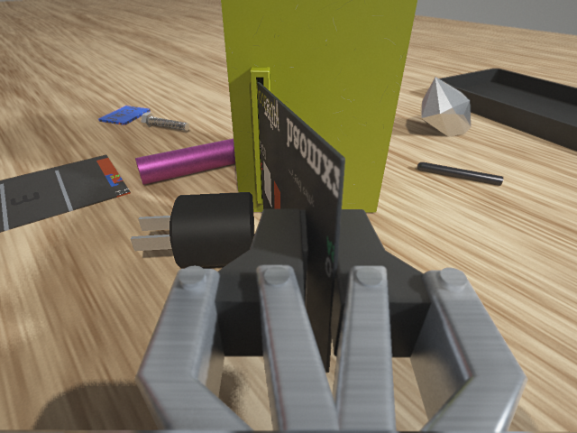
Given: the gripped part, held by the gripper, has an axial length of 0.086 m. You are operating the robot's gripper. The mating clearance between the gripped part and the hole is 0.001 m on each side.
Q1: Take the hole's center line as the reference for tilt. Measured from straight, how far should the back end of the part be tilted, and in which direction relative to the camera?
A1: 10°, away from the camera
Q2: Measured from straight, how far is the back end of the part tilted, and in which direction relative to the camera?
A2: 10°, toward the camera
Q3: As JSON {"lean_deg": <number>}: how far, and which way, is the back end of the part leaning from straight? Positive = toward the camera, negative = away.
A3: {"lean_deg": 10}
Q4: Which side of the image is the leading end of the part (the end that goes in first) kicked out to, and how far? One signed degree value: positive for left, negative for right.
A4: 12°
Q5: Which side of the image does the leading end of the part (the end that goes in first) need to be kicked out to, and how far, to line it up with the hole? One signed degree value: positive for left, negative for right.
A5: -12°
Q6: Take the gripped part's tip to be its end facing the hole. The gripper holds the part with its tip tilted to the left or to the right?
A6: The tip is tilted to the left.
